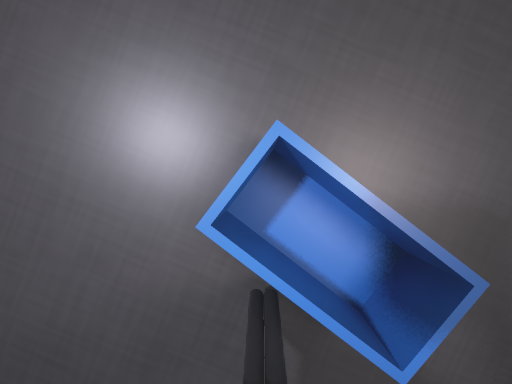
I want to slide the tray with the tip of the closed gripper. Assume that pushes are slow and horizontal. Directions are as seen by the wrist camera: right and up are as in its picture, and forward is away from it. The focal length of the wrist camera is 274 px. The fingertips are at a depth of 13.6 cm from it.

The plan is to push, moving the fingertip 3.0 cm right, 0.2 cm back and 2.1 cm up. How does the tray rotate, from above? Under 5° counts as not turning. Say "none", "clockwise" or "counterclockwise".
counterclockwise

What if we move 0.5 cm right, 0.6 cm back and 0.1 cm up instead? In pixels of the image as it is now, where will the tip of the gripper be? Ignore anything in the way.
[275, 310]

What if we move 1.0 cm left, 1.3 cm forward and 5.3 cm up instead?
[243, 198]
